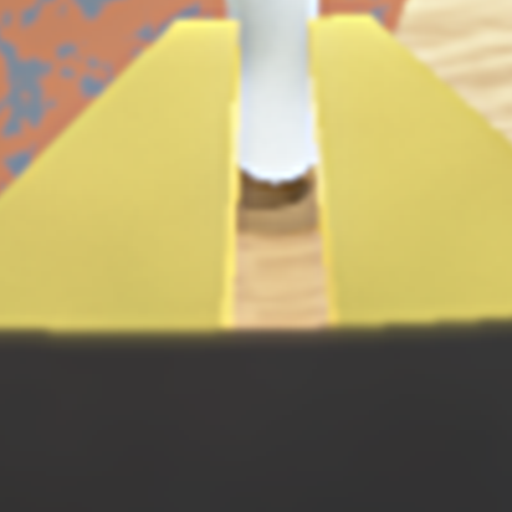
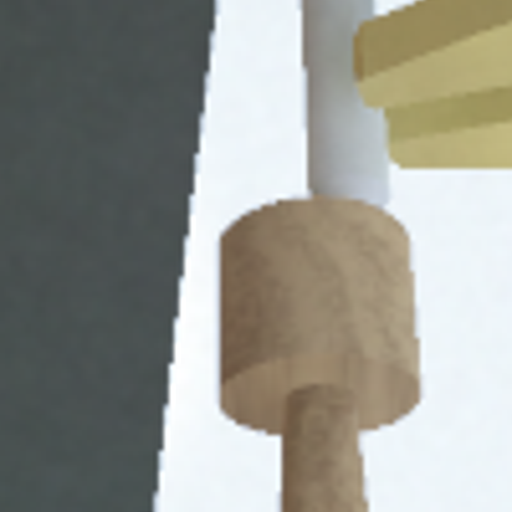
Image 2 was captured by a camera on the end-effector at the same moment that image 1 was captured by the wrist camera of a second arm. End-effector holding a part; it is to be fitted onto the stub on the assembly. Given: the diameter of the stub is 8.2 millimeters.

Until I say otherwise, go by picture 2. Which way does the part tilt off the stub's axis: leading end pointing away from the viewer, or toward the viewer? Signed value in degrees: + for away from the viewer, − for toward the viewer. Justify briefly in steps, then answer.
If it were straight, the part would be seen about 60° from end-on
It's seen about 60° from end-on
Its rear end leans 60 - 60 = 0°
=> 0
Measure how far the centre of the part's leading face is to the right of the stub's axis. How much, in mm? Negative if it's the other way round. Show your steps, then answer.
Leading end at (313,246), stub at (350,212)
Gap along the axis ≈ 3.9 mm
Pushed straight on, it lands at (312,212)
Its miss has a component of 38.2 px to the left
Scale that way ≈ 10.1 px/mm
Offset = 38.2 / 10.1 = 3.8 mm
=> -3.8
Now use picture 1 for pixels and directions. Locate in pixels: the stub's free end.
(276,169)
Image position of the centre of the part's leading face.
(265,188)
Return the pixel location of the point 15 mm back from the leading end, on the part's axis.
(268,317)
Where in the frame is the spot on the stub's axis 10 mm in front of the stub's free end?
(278,260)
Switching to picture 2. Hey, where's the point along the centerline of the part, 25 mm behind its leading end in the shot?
(323,487)
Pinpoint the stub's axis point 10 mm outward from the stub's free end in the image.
(355,301)
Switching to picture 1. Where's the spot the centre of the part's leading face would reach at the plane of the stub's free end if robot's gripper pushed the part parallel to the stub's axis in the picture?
(264,153)
